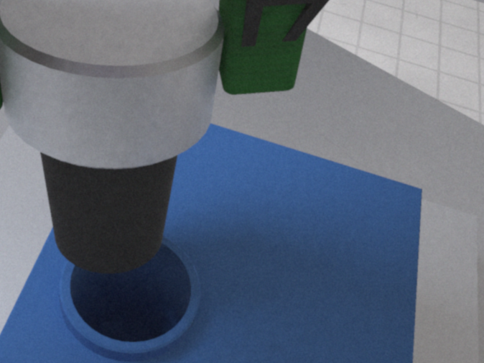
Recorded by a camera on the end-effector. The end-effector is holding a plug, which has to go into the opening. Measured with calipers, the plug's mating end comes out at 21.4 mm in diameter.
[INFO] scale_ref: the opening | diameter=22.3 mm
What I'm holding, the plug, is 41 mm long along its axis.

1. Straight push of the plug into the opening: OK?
No. Swing the plug's upper end 4 deg to the right and 11 deg toward the viewer, pivoting on its leading end. Move the plug 0.52 cm to the right and 0.59 cm toward the viewer. Then slide it straight in.
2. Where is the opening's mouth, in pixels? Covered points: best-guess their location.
(131, 285)
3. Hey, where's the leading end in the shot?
(109, 232)
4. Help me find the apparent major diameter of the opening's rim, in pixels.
121 px
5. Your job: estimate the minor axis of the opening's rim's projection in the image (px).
107 px
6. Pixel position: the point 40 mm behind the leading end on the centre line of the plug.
(110, 18)
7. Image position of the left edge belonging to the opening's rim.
(70, 277)
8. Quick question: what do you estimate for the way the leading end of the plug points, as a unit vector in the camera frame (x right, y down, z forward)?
[-0.08, 0.70, 0.71]
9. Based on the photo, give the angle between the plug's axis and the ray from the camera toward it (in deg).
45 deg
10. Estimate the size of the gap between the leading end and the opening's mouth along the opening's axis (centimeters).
0.75 cm
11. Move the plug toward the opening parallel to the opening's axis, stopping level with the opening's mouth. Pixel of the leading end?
(107, 254)
